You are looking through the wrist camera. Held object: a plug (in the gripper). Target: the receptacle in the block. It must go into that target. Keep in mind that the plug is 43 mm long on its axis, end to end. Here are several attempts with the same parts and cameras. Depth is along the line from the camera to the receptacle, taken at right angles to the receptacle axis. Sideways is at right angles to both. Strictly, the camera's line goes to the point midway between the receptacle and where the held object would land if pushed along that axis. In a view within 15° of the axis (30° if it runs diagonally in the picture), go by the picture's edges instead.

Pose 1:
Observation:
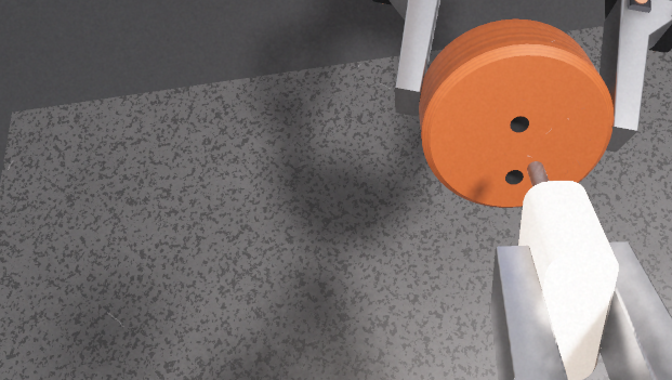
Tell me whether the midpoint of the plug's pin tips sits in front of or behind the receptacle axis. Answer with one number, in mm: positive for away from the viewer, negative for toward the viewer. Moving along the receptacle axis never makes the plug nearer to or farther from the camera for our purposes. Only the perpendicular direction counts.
0.0
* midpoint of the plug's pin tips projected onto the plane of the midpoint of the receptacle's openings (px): (516, 151)
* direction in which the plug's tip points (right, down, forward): [-0.06, -0.52, 0.85]

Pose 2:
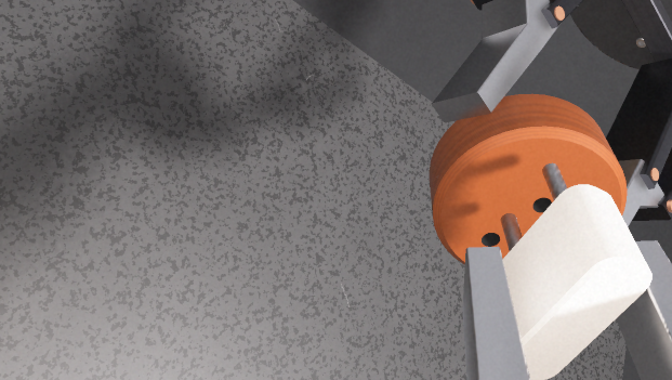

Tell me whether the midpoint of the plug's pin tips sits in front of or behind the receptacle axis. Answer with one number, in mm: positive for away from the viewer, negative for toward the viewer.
-16.1
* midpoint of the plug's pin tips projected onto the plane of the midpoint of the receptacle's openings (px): (523, 176)
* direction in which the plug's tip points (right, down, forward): [-0.09, -0.54, 0.84]

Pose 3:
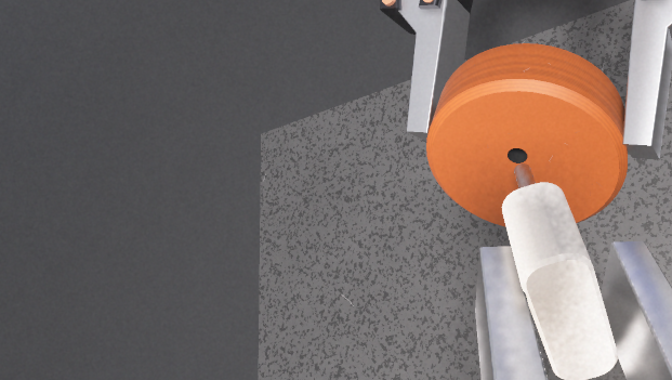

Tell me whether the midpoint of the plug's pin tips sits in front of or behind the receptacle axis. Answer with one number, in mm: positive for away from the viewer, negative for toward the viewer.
-5.6
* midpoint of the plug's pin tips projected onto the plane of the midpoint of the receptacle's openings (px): (534, 166)
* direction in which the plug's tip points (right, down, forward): [-0.06, -0.52, 0.85]

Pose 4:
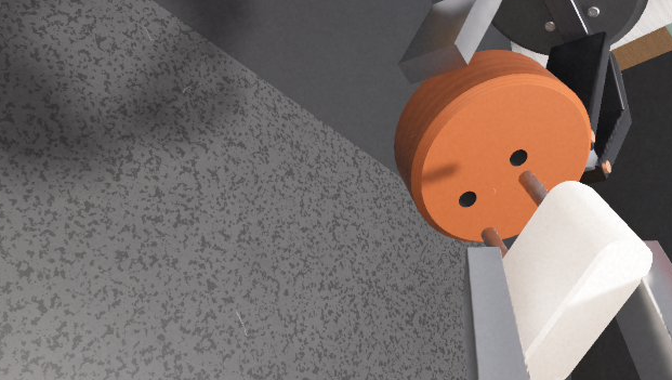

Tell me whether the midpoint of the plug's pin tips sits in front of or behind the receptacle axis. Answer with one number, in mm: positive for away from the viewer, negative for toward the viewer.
-2.0
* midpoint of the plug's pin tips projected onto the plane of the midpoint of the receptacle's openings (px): (486, 177)
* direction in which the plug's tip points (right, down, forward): [-0.27, -0.43, 0.86]

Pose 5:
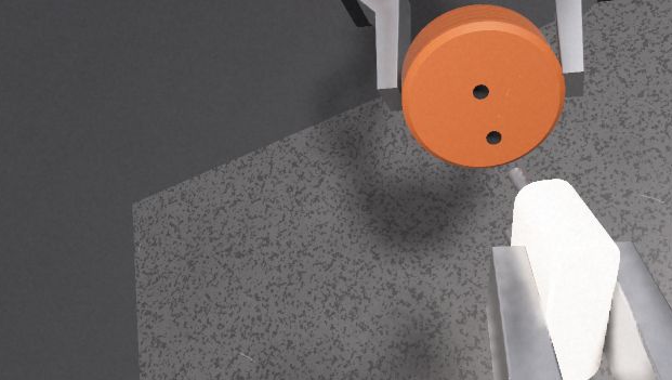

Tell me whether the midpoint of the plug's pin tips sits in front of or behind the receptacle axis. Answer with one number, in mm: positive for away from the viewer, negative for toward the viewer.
-2.3
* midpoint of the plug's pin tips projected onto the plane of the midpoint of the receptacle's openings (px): (486, 109)
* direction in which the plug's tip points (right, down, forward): [-0.20, -0.44, 0.88]

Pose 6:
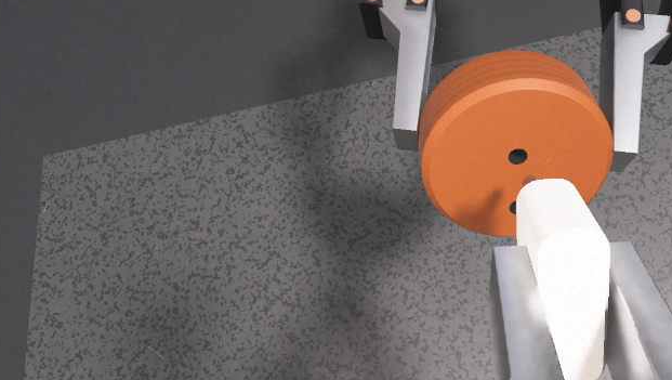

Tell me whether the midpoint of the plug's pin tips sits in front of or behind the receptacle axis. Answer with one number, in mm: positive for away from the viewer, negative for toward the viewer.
-2.3
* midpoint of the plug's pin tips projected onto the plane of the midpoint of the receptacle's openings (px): (518, 176)
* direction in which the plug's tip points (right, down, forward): [-0.05, -0.34, 0.94]
